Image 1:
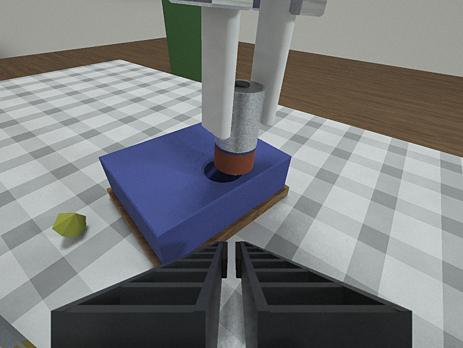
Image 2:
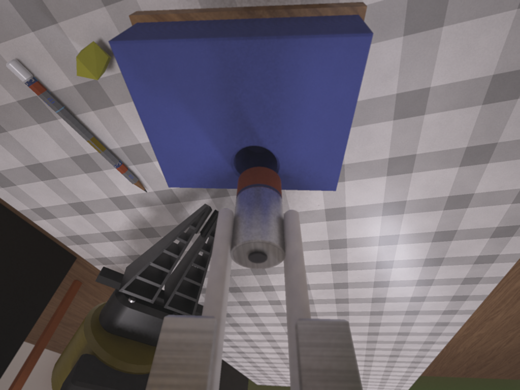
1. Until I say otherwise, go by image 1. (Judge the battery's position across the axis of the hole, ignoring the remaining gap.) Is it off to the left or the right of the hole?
right
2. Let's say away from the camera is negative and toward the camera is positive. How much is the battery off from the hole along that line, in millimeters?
+3.7 mm
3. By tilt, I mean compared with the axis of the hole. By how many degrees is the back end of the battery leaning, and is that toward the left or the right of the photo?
3°, toward the right.
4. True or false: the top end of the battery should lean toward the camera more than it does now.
True
